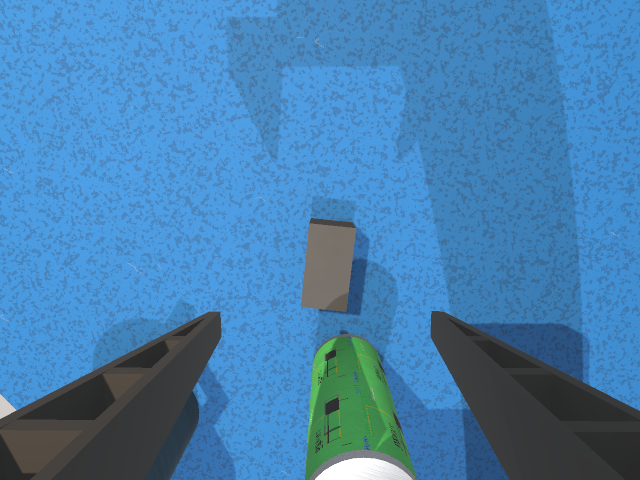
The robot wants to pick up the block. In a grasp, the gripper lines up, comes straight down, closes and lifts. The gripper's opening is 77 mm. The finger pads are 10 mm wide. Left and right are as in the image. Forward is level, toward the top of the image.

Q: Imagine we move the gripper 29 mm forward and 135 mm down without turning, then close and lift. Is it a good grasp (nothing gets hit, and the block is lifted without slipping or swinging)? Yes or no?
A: No
